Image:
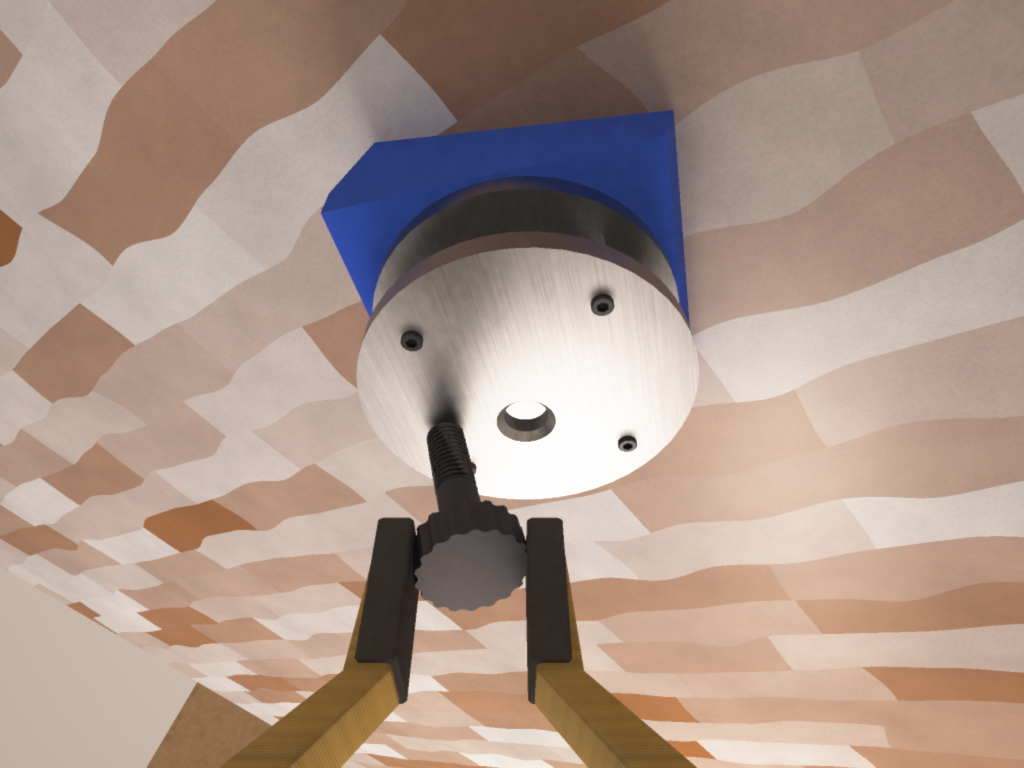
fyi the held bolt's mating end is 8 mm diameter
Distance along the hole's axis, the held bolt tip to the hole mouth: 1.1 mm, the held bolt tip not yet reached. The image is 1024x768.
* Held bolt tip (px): (445, 436)
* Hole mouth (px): (526, 421)
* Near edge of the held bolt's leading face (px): (444, 421)
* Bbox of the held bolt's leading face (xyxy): [426, 421, 463, 450]
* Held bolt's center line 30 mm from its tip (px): (467, 544)
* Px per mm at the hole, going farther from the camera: 3.4
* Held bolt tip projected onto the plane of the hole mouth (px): (445, 432)
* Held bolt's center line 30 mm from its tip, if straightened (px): (433, 564)
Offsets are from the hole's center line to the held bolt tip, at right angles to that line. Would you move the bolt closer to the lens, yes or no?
Yes
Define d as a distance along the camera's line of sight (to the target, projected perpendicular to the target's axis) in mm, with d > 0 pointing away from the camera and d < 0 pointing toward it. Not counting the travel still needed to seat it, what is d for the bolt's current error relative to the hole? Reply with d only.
4
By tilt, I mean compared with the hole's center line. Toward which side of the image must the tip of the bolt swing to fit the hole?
Right
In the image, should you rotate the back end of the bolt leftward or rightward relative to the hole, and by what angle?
Leftward, 11°
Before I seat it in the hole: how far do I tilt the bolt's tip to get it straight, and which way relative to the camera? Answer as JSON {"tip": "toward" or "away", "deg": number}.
{"tip": "toward", "deg": 9}
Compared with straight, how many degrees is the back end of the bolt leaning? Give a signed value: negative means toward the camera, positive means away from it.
-9°
